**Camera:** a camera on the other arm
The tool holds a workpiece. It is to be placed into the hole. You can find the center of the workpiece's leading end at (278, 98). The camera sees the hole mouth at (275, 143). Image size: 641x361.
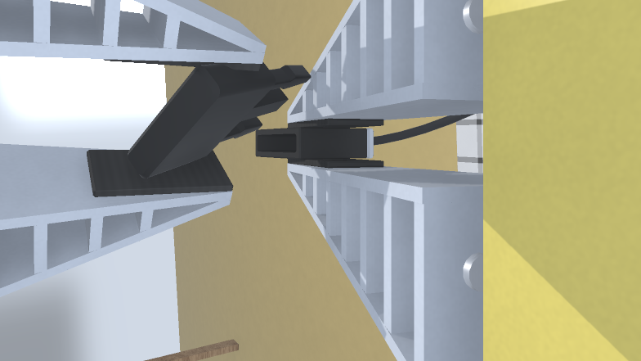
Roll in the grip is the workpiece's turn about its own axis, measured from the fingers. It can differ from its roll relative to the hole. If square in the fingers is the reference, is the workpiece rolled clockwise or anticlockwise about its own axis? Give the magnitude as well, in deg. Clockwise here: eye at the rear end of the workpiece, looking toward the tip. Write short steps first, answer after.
Across its tip, its midline runs from (273, 92) to (283, 104)
Square in the fingers, that would run from (272, 95) to (285, 101)
So it's rolled about 28° clockwise
So: Clockwise, 28°
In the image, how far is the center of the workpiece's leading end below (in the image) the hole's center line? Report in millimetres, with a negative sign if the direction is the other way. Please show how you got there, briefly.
Tip at (278, 98), hole at (275, 143)
Gap along the axis ≈ 7.9 mm
Pushed straight in, it lands at (303, 99)
Its miss has a component of 43.8 px toward the top of the picture
Scale that way ≈ 3.43 px/mm
Offset = 43.8 / 3.43 = 12.8 mm
So: -12.8
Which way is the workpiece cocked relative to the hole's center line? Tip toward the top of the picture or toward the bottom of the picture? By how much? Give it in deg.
Up, 10°
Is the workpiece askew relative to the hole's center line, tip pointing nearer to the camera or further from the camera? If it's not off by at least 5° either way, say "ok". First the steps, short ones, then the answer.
If it were straight, the workpiece would be seen about 62° from end-on
It's seen about 30° from end-on
Its rear end leans 62 - 30 = 32° nearer to the camera, so its tip points further from the camera
So: Further
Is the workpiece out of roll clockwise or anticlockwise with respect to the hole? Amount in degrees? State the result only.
Anticlockwise, 33°
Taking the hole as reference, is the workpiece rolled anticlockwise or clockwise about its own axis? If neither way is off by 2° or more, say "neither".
Anticlockwise
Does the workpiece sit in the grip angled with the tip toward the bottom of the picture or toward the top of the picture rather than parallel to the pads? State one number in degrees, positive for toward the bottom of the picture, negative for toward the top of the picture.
+5
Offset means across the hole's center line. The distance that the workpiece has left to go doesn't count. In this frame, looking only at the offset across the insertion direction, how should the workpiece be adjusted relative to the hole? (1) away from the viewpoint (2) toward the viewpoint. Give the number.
1
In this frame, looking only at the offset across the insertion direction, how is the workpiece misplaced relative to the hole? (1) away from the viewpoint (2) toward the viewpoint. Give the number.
2
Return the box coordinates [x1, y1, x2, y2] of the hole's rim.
[257, 133, 296, 152]
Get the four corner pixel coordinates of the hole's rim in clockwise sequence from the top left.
(257, 135), (296, 133), (296, 152), (257, 151)
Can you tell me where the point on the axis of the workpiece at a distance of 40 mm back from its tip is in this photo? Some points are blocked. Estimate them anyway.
(180, 123)
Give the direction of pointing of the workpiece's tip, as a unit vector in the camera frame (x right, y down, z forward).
[0.54, -0.20, 0.82]
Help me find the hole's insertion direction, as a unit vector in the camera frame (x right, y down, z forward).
[0.91, 0.00, 0.41]
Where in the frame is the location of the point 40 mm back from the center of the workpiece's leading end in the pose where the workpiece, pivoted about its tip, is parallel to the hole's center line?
(127, 92)
